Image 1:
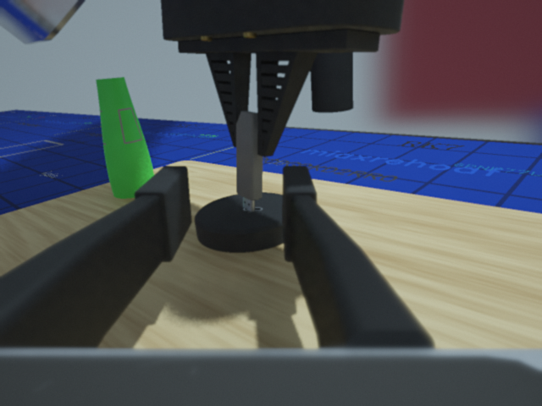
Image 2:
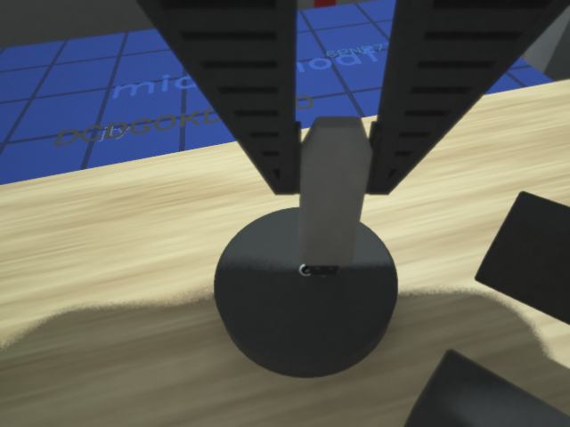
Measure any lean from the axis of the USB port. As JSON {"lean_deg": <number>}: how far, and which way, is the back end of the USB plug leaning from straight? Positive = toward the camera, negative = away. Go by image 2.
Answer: {"lean_deg": -6}

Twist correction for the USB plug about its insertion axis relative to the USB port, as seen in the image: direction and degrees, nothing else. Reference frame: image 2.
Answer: counterclockwise 37°

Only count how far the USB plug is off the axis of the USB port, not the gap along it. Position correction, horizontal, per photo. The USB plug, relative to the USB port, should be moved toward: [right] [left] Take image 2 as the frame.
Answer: Left

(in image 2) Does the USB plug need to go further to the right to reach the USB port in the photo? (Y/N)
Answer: N

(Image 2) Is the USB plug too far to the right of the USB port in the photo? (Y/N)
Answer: Y

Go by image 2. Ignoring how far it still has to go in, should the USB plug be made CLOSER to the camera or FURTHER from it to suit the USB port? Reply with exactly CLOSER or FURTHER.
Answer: FURTHER

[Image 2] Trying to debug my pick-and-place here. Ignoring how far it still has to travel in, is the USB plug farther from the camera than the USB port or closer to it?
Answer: Closer

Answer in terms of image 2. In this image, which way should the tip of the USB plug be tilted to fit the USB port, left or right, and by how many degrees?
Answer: Right, 3 degrees

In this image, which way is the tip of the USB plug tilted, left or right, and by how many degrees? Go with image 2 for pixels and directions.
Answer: Left, 3 degrees

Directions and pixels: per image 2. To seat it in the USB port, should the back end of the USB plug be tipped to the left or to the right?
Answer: left
